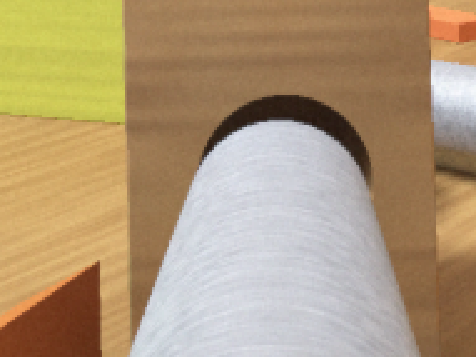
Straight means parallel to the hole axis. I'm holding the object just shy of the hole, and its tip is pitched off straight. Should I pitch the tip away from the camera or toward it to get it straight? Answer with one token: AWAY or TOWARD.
TOWARD
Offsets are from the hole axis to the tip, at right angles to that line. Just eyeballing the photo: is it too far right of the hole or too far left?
It's too far left.
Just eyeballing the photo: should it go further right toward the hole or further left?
It should go further right.
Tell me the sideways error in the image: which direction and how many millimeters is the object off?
Left, 1.0 mm
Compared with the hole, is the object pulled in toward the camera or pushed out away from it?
Pushed out
